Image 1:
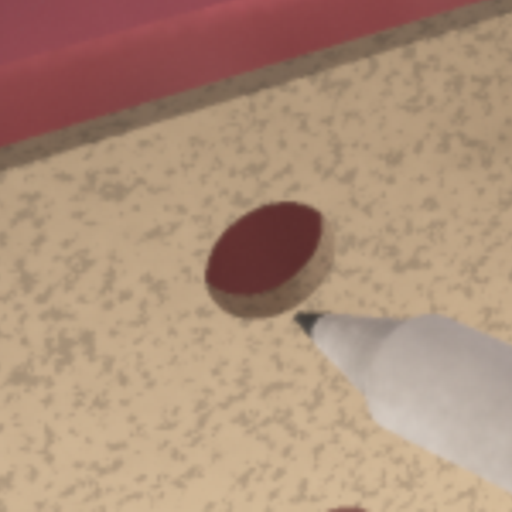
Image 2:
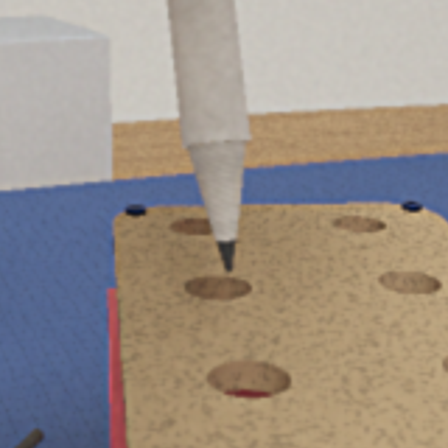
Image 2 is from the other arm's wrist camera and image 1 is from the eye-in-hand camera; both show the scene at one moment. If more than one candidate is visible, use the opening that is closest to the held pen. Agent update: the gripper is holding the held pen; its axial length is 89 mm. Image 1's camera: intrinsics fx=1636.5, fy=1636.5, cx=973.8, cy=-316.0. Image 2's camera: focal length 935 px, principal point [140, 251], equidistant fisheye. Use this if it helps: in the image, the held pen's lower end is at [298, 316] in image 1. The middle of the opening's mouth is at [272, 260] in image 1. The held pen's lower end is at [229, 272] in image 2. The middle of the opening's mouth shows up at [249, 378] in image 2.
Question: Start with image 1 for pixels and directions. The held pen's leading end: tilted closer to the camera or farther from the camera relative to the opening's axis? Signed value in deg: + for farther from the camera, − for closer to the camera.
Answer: 0.2

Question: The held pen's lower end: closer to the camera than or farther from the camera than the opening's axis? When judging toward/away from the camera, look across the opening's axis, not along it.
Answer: Closer

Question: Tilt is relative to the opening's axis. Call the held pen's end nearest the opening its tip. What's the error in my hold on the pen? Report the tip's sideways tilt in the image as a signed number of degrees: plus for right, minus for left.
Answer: -19.2°
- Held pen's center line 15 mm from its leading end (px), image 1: [394, 361]
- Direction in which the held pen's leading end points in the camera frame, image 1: [-0.81, -0.03, 0.59]
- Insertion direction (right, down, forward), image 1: [-0.58, -0.18, 0.79]
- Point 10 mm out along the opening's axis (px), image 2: [252, 317]
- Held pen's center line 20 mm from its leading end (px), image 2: [215, 131]
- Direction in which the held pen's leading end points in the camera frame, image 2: [0.10, 1.00, 0.01]
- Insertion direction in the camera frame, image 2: [0.00, 0.94, 0.33]
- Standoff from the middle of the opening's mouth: 17.5 mm
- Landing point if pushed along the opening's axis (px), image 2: [225, 383]
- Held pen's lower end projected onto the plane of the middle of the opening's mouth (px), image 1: [254, 232]

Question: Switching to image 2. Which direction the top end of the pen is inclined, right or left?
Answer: It is inclined to the left.
